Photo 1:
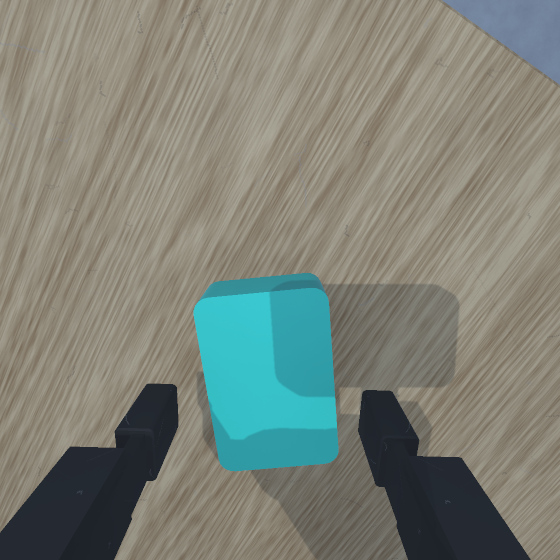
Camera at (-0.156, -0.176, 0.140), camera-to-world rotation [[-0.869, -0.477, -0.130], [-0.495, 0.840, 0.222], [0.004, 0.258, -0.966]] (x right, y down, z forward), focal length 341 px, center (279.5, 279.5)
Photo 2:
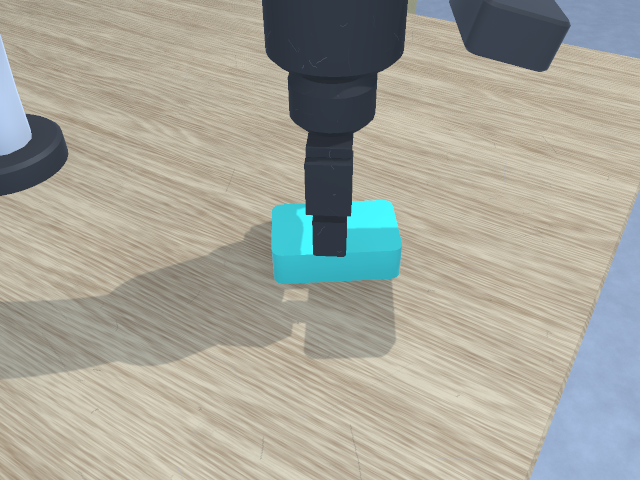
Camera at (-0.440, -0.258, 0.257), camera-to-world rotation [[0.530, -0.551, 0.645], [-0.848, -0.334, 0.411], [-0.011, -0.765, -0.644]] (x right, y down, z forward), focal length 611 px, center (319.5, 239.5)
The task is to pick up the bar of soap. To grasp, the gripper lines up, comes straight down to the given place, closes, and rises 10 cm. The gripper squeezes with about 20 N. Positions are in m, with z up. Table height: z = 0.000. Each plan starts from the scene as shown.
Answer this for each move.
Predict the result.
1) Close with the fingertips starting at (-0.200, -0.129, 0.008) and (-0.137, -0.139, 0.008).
A finger hits the bar of soap on the way in.
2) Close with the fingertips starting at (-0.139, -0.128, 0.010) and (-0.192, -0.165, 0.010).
A finger catches its edge, and pushes it aside.
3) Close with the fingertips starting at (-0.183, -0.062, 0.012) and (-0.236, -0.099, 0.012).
It's held firmly, and lifts cleanly.
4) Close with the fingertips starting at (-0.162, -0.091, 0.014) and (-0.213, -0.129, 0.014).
It's held firmly, and lifts cleanly.
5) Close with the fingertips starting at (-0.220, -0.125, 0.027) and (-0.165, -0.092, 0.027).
The fingers miss it, and close on air.
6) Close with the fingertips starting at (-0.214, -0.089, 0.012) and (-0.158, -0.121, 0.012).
A finger hits the bar of soap on the way in.
